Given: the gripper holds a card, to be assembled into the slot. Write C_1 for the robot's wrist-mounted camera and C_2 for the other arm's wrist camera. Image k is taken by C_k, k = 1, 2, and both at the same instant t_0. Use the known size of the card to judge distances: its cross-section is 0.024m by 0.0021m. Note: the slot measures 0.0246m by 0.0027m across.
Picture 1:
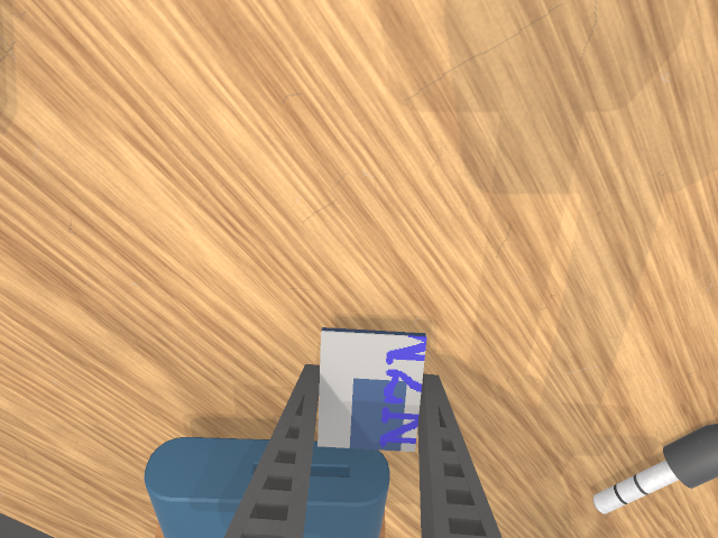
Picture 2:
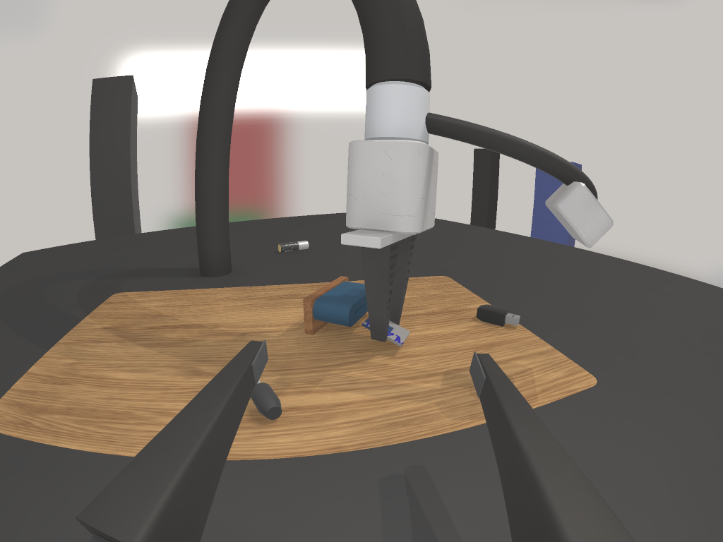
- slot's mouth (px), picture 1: (301, 469)
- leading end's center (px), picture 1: (366, 447)
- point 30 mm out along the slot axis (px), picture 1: (300, 401)
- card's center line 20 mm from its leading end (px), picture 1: (370, 377)
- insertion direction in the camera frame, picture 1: [-0.06, 0.75, 0.66]
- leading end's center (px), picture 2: (367, 318)
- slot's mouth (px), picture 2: (360, 308)
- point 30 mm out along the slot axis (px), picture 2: (396, 314)
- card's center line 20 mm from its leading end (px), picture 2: (391, 331)
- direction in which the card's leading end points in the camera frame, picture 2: [-0.86, -0.44, 0.25]
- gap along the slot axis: 13 mm
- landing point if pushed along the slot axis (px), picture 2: (352, 315)
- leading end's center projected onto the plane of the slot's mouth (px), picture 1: (362, 473)

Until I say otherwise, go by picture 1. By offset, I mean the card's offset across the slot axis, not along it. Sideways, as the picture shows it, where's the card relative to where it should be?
Too far right

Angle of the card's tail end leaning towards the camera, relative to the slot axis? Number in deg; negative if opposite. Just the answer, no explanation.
-20.2

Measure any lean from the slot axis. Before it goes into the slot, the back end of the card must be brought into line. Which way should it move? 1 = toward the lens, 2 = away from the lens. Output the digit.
1

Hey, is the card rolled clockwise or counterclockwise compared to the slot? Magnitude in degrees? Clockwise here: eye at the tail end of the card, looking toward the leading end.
2.6 degrees clockwise

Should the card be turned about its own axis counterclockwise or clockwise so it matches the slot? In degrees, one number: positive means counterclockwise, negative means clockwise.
2.6

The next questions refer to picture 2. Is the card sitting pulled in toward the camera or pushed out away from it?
Pulled in toward the camera, 15 mm.

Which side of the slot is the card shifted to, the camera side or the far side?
The camera side, 15 mm.
